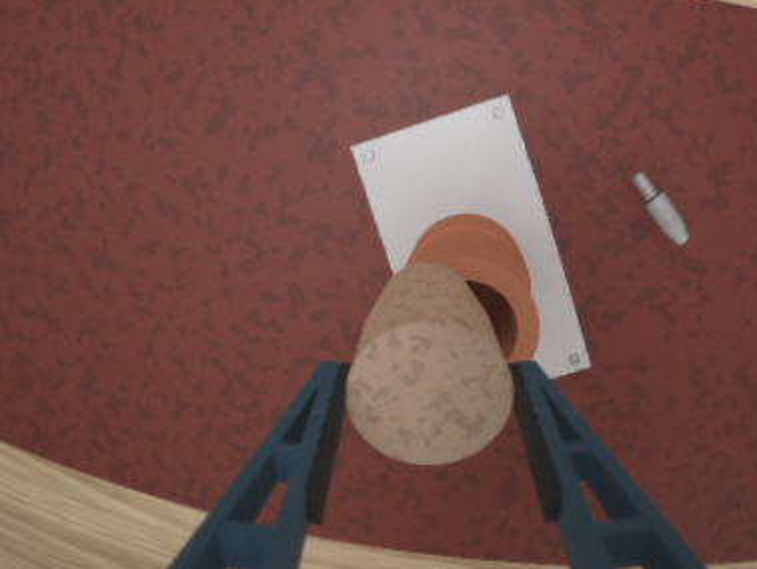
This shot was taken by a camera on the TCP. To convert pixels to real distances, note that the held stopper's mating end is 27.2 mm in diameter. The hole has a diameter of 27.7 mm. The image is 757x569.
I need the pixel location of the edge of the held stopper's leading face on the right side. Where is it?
[471, 309]
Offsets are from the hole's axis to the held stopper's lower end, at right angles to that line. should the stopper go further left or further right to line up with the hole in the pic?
further right
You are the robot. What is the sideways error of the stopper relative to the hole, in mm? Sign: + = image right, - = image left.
-10 mm
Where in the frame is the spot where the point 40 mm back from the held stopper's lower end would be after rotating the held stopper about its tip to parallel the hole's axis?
[411, 364]
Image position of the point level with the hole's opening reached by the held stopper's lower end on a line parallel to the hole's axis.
[429, 293]
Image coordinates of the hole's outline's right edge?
[517, 337]
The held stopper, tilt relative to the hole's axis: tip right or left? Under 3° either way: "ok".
left
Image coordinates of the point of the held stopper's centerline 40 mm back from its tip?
[429, 385]
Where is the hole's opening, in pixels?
[464, 331]
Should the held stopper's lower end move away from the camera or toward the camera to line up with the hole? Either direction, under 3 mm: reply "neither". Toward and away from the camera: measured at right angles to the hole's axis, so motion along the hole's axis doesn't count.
away
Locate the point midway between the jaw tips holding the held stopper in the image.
[428, 373]
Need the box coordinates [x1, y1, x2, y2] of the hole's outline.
[411, 280, 517, 380]
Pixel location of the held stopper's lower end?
[426, 305]
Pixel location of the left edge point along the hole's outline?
[411, 324]
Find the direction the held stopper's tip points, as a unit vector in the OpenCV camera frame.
[0.00, -0.15, 0.99]
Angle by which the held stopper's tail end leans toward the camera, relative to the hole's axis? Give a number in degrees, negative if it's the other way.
-5
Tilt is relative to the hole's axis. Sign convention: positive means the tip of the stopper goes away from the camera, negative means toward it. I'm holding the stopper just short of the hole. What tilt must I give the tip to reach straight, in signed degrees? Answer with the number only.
5
